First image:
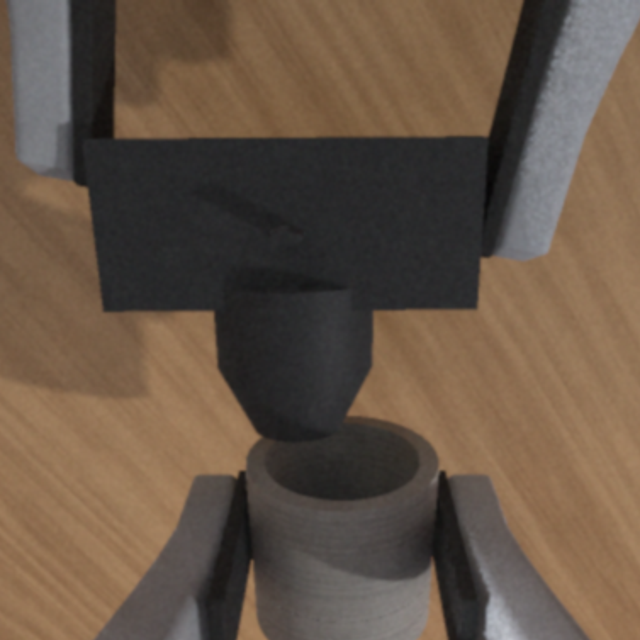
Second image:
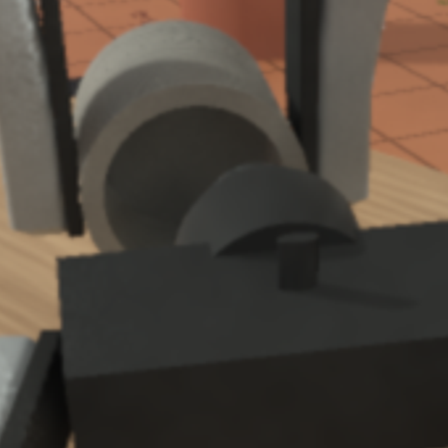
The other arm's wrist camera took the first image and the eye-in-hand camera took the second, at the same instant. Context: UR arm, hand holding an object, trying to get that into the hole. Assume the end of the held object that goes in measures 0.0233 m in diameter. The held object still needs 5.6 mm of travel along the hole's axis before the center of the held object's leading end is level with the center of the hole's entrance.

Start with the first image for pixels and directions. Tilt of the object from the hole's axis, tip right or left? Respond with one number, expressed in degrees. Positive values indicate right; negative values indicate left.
0
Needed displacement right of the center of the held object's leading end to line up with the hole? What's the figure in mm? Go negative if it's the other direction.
7.0
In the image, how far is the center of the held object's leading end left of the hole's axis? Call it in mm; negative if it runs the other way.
7.0
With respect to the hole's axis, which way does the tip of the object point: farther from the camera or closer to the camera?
Closer
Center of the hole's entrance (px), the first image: (342, 458)
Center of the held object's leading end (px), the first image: (297, 427)
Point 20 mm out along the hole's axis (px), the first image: (342, 340)
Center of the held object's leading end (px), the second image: (254, 206)
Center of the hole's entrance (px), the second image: (196, 195)
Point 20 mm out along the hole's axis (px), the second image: (215, 259)
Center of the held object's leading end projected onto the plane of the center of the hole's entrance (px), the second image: (248, 190)
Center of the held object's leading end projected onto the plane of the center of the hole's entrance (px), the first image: (298, 458)
